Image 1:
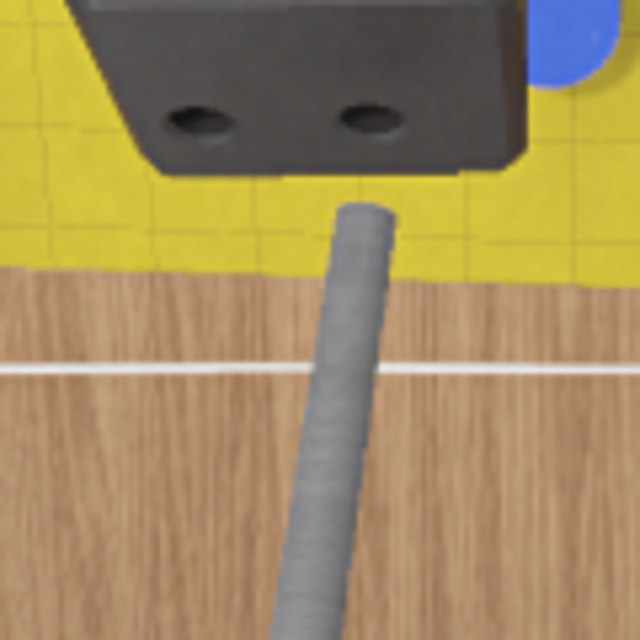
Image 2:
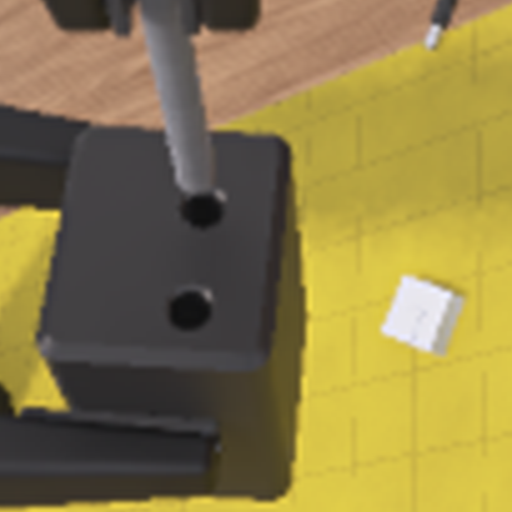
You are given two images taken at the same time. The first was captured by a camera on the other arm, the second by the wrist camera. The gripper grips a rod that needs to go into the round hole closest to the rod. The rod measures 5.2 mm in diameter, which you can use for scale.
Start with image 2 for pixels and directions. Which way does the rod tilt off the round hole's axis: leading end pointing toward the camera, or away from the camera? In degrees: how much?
away, 5 degrees
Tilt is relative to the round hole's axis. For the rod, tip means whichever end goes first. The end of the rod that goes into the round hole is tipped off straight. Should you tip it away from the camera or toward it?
toward
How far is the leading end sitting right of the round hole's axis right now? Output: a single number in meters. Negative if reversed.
0.0000
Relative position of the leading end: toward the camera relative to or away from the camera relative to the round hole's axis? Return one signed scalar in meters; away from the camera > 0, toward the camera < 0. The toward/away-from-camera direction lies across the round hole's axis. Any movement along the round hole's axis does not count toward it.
0.0001
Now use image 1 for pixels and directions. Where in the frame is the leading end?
(366, 215)
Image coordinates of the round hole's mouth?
(371, 124)
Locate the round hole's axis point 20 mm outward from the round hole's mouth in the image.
(357, 339)
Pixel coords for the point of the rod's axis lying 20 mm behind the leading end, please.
(332, 451)
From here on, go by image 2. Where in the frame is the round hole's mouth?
(203, 207)
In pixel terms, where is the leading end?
(196, 175)
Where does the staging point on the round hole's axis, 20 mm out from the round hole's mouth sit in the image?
(188, 134)
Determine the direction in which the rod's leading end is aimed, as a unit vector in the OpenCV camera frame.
[-0.01, 0.49, 0.87]
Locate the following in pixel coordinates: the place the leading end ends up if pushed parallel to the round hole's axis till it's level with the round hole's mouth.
(203, 207)
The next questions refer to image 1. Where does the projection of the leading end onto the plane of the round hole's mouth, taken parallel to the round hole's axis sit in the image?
(372, 123)
